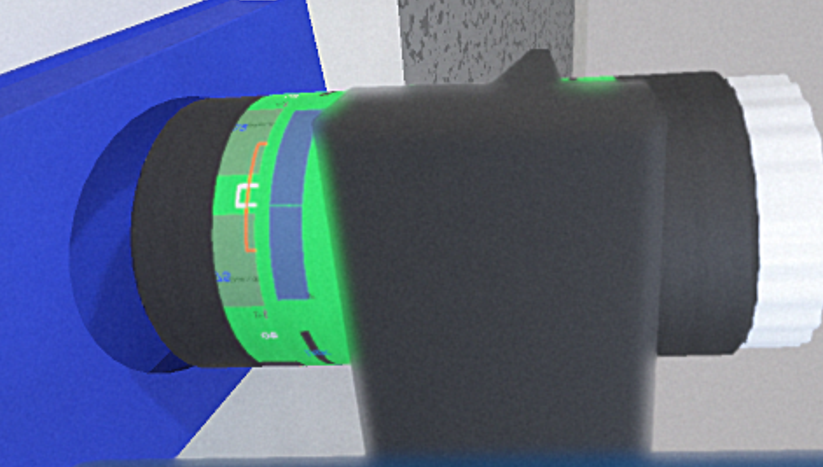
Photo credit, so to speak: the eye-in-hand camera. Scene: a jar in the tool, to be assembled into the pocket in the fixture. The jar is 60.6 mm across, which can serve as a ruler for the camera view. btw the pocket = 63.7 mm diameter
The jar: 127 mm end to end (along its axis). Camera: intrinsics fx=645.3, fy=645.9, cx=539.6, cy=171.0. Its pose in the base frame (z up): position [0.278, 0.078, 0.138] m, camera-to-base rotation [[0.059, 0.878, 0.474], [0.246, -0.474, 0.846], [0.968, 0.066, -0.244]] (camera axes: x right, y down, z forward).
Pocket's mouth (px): [198, 232]
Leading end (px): [216, 231]
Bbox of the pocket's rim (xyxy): [69, 96, 284, 372]
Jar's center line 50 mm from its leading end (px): [430, 222]
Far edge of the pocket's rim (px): [281, 241]
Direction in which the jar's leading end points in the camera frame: [-1.00, 0.05, 0.07]
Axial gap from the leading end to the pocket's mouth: 6.0 mm
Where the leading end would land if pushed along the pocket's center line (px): [194, 228]
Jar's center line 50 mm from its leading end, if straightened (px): [416, 252]
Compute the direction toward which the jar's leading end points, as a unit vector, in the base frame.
[0.01, -0.21, -0.98]
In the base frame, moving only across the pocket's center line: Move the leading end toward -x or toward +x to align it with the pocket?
+x
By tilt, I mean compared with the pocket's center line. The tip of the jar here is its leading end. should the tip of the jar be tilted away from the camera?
yes
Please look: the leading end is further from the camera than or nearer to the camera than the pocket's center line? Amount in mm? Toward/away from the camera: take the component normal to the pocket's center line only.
Nearer, 1.3 mm
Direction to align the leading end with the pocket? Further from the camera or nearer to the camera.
Further
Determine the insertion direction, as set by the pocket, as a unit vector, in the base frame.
[0.00, 0.00, -1.00]
